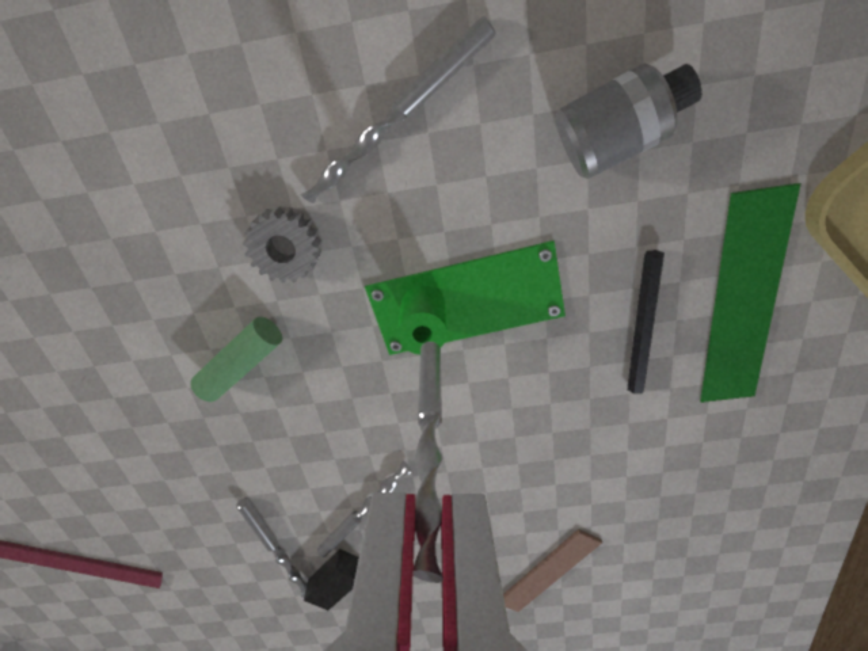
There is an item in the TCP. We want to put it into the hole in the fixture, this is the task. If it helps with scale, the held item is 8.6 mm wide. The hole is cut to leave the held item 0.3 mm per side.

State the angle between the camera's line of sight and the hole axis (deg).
31°
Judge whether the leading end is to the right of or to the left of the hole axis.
right
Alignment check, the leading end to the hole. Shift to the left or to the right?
left
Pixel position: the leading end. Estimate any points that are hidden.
(430, 349)
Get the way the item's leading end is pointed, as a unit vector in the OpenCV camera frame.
[0.00, -0.50, 0.87]
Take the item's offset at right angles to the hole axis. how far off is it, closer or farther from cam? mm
closer, 4 mm
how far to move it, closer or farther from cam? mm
farther, 4 mm
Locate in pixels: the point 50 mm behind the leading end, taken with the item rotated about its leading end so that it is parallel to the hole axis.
(429, 429)
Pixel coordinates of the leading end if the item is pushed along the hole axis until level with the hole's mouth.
(430, 327)
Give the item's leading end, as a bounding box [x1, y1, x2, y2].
[422, 342, 438, 355]
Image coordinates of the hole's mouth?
(422, 334)
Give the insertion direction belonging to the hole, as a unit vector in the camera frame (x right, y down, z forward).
[0.00, -0.50, 0.87]
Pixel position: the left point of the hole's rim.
(412, 334)
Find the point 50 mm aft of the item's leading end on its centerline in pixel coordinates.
(429, 429)
